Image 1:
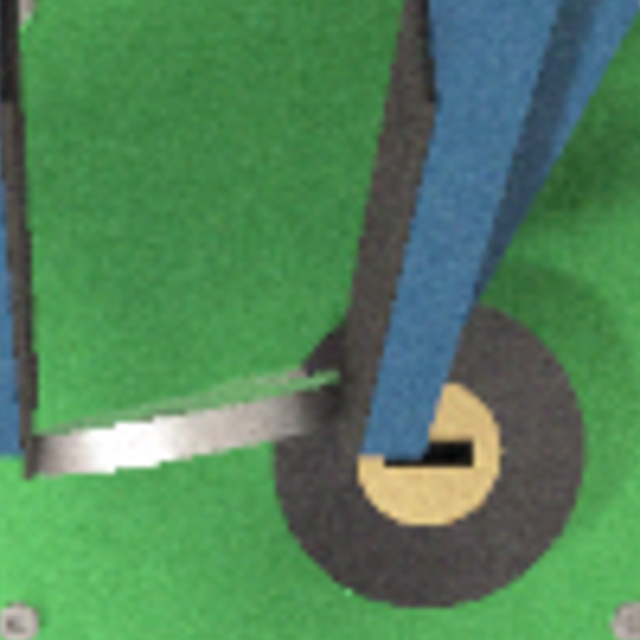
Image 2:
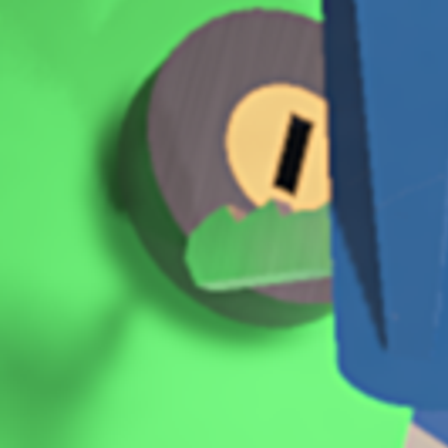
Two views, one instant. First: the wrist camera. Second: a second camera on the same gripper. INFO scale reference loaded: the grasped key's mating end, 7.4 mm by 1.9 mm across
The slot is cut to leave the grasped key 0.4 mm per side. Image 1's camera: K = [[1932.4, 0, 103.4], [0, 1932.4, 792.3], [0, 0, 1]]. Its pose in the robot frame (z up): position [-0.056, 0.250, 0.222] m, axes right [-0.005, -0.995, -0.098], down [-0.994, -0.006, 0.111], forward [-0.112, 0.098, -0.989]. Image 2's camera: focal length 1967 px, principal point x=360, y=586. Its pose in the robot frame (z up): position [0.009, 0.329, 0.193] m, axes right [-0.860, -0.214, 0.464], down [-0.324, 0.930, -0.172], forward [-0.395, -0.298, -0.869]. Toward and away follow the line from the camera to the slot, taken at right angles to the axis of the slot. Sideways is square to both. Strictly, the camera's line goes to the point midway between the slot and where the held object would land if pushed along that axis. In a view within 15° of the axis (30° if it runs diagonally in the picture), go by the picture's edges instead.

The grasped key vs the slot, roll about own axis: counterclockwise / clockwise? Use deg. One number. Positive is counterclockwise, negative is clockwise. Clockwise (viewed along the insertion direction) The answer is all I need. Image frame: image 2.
8.7

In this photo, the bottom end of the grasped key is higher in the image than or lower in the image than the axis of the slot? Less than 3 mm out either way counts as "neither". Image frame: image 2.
neither

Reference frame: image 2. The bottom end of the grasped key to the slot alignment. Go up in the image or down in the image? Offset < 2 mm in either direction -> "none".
none

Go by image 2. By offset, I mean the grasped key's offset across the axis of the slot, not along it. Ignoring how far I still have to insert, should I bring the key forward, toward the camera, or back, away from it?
I should bring it back.

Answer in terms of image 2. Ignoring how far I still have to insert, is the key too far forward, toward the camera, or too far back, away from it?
It's too far forward.

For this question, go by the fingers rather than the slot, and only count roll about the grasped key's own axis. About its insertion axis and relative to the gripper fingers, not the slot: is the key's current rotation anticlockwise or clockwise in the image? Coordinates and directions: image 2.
anticlockwise

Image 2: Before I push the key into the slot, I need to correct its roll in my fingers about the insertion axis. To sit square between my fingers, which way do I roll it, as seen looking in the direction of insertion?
Clockwise
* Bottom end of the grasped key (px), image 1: x=282, y=379
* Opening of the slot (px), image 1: x=427, y=453
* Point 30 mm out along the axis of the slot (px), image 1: x=453, y=429
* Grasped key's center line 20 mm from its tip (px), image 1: x=237, y=400
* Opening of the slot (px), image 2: x=293, y=154
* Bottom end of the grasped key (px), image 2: x=196, y=249
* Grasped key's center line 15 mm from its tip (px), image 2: x=286, y=235
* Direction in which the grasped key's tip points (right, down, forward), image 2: [-0.57, -0.06, 0.82]
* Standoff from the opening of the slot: 1.0 mm
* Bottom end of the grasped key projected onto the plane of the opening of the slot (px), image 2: x=192, y=252
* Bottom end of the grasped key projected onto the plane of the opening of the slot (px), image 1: x=282, y=380

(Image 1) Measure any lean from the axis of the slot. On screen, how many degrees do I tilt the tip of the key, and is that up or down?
10.4°, down
